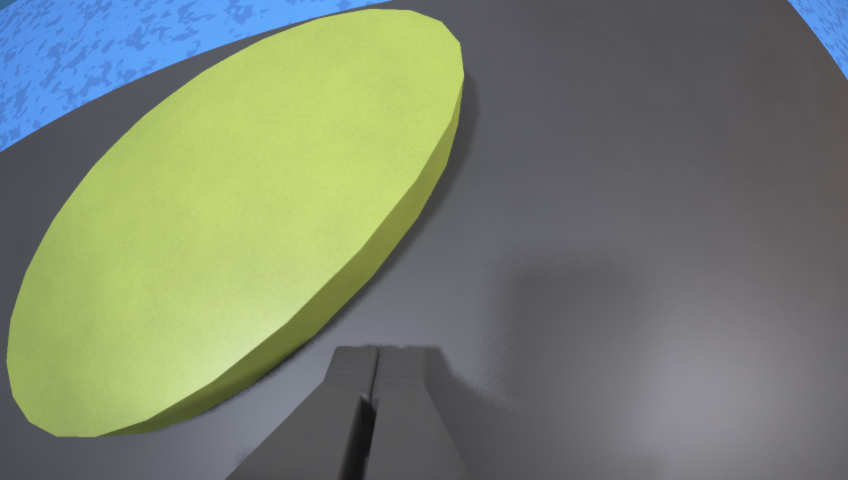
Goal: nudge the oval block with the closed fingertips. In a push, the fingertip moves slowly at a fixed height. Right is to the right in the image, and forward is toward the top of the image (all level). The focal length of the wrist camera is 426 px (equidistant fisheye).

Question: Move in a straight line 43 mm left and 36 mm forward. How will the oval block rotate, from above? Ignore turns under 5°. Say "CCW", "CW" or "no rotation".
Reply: no rotation
